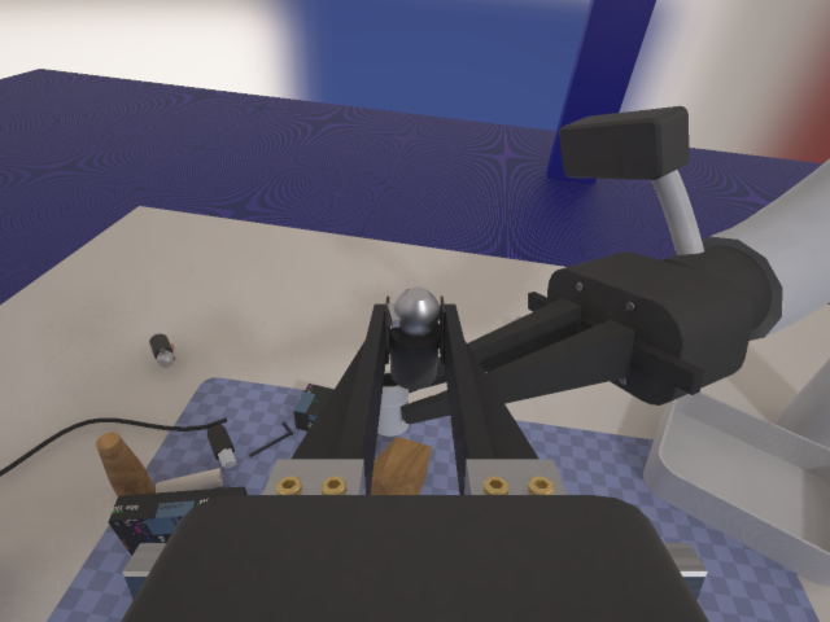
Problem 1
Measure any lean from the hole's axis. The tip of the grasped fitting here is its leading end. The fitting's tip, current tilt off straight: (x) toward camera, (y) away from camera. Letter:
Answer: y
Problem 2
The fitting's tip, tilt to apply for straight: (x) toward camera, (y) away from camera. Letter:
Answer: x
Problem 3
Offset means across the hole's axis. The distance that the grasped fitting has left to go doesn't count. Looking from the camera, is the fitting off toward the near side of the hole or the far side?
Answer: Near side
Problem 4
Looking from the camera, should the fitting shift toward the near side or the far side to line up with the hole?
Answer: Far side
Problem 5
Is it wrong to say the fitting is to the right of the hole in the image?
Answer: No
